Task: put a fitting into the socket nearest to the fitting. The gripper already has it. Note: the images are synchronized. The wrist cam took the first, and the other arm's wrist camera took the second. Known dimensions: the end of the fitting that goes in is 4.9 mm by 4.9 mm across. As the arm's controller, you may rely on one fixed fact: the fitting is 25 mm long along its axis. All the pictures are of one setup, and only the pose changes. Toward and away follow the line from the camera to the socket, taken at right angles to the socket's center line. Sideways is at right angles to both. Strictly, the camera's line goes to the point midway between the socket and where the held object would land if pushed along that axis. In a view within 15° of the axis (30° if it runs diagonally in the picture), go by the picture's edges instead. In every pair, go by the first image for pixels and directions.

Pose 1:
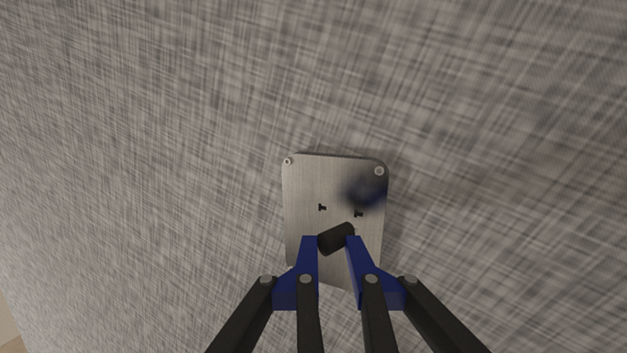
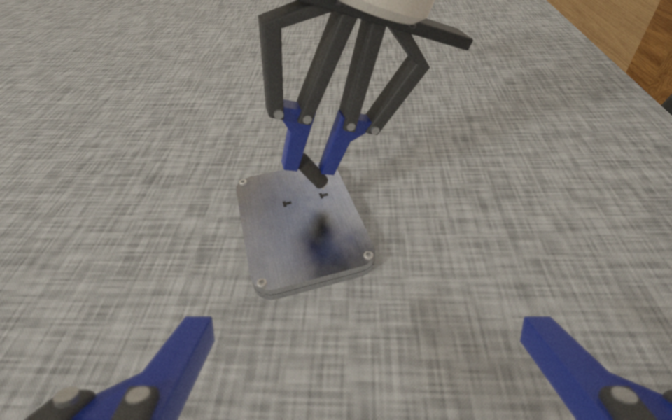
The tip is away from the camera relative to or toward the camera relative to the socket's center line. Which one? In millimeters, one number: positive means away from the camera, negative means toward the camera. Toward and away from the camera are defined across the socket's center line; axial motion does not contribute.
4.0

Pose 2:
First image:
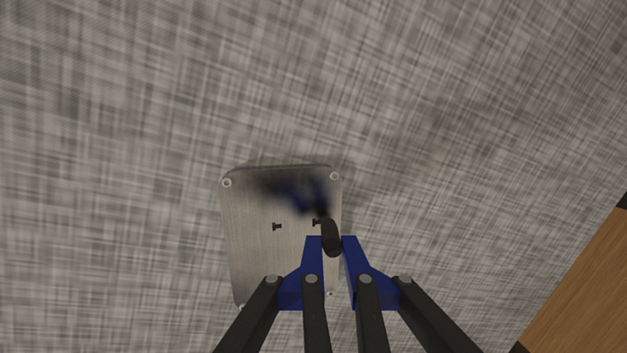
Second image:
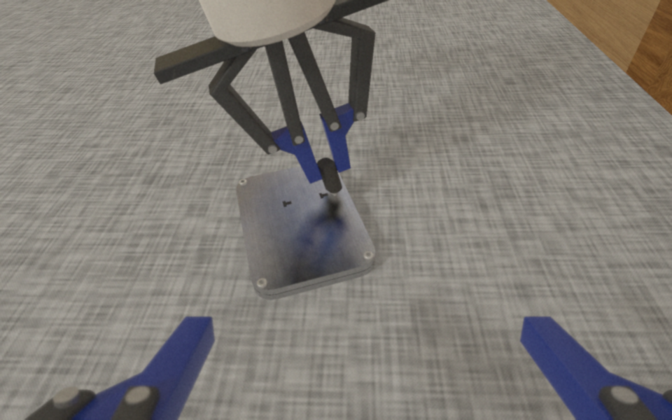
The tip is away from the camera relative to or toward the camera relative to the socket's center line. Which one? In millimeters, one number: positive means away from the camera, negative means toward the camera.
3.6
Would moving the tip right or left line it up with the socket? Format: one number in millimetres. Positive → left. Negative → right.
6.6

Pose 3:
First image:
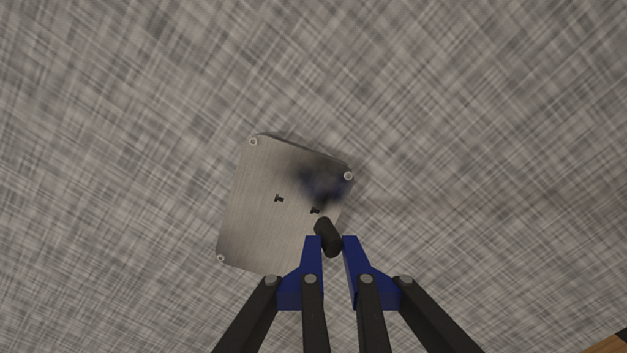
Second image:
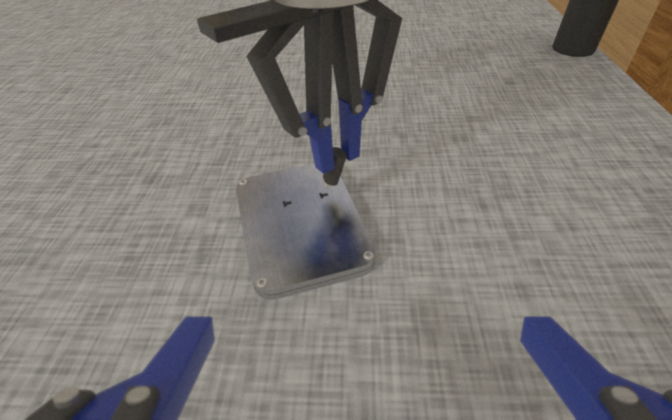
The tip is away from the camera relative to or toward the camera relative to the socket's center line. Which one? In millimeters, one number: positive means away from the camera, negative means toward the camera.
2.1
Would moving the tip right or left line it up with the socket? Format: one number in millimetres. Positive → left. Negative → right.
2.6
